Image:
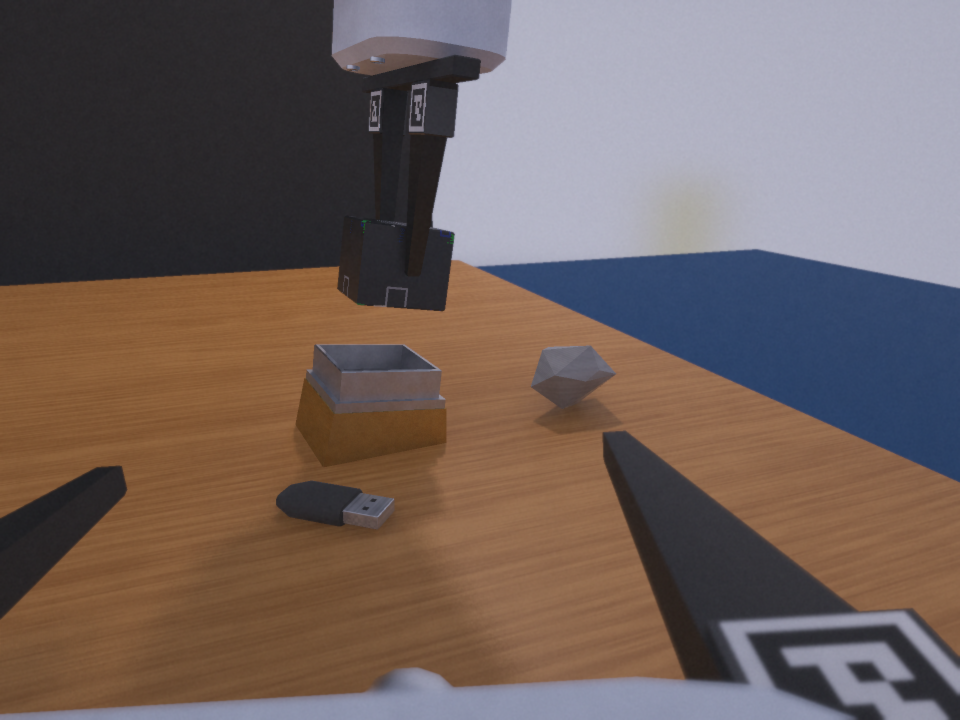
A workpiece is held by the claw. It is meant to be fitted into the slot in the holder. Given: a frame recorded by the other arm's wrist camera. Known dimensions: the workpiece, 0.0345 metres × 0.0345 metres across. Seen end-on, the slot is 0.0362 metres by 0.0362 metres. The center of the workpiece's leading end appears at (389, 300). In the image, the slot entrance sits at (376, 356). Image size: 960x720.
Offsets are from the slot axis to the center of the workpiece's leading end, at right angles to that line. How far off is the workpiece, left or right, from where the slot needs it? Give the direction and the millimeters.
3.2 mm right
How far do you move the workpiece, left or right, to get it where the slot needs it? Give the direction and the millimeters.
3.2 mm left
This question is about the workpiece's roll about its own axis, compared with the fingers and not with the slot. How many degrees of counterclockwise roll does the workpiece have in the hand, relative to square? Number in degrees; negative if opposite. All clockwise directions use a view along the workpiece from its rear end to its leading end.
-1
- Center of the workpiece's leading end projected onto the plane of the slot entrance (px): (384, 353)
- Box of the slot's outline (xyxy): [319, 345, 436, 370]
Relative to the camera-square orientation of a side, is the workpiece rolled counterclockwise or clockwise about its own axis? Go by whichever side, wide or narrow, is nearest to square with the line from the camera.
Counterclockwise
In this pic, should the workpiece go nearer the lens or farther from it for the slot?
Nearer
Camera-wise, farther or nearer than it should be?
Farther
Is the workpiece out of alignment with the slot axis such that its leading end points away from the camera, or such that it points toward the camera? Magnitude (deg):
2° toward
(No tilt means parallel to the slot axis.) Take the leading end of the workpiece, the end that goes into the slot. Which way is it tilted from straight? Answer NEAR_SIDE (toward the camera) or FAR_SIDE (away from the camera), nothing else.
NEAR_SIDE
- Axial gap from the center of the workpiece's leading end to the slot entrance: 21.8 mm
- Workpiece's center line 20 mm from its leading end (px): (394, 250)
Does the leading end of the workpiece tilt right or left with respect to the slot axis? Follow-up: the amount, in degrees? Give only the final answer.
1° left
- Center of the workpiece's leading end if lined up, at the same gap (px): (380, 302)
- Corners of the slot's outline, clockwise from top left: (319, 345), (402, 345), (436, 368), (344, 370)
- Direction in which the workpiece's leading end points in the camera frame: [-0.14, 0.97, 0.20]
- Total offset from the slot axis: 6.3 mm
